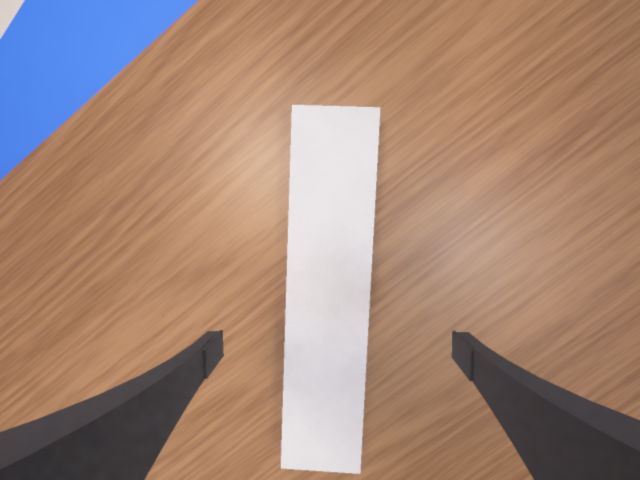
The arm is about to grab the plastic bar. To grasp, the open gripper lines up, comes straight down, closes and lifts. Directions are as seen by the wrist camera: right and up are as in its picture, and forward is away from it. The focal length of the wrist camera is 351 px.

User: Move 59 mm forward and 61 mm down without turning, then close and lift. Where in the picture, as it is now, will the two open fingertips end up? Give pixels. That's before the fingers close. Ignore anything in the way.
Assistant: (253, 424) and (408, 427)

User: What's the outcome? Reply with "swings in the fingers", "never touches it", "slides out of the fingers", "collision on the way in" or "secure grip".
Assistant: secure grip
